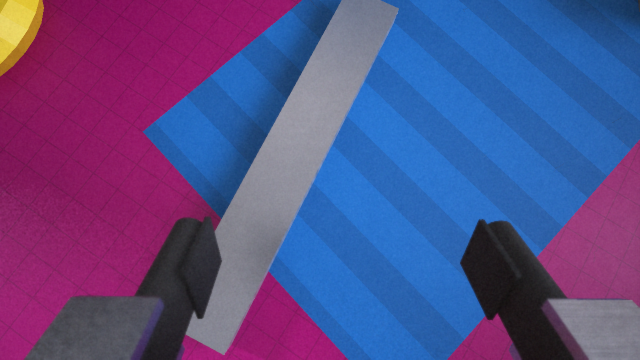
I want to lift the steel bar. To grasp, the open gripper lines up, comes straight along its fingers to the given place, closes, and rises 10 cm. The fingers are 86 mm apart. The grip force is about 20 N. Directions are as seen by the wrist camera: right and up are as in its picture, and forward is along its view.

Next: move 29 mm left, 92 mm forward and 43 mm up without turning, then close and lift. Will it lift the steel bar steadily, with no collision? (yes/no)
no

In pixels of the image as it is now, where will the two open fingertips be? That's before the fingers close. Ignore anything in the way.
[221, 145] and [354, 147]
